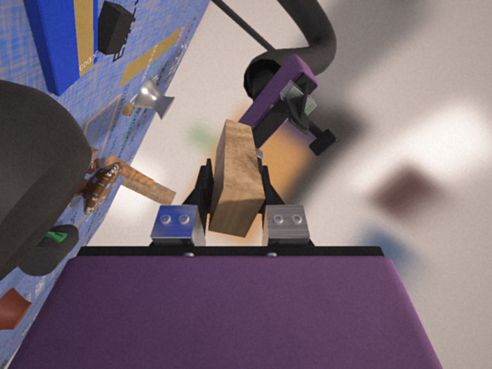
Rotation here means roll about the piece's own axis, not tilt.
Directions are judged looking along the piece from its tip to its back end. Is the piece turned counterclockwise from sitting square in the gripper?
Yes

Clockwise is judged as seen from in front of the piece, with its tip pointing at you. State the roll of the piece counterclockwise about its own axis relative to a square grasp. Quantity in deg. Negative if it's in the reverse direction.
19

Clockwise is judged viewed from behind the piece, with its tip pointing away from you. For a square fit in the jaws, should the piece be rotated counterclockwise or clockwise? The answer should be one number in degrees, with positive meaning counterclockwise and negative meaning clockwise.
19
